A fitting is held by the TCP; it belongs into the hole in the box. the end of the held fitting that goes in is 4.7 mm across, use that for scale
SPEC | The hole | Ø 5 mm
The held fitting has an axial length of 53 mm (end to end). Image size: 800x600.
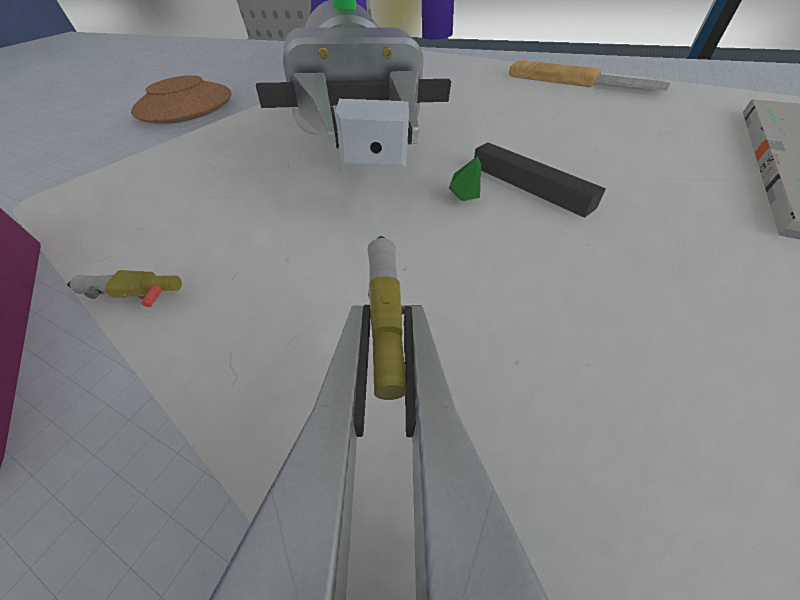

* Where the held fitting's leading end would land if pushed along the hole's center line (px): (385, 153)
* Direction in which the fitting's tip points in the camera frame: [-0.07, -0.74, 0.67]
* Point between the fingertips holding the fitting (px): (387, 312)
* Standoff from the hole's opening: 58.8 mm
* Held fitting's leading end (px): (381, 238)
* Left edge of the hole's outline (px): (370, 147)
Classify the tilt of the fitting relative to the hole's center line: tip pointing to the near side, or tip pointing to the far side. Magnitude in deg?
1.4° to the far side
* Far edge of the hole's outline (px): (375, 153)
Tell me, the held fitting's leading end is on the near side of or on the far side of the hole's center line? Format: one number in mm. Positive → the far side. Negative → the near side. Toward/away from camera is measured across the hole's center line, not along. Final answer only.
2.2
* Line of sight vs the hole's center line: 24.9°
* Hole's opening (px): (375, 147)
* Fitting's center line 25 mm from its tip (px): (384, 295)
